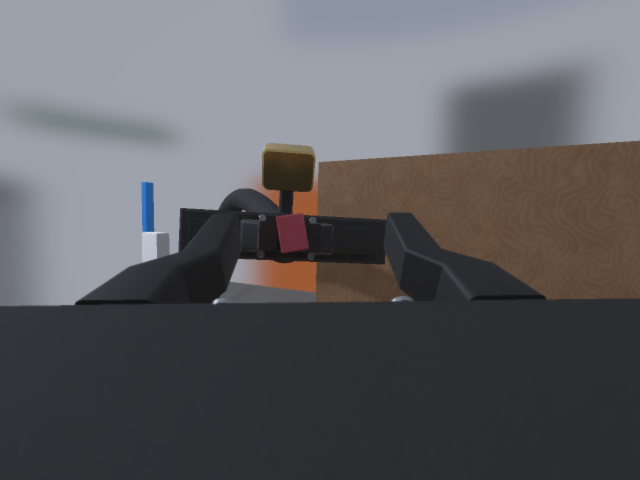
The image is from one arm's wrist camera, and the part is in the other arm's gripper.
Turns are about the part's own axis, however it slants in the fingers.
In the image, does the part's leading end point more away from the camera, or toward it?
Toward
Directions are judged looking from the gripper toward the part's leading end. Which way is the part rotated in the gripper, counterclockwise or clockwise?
Clockwise
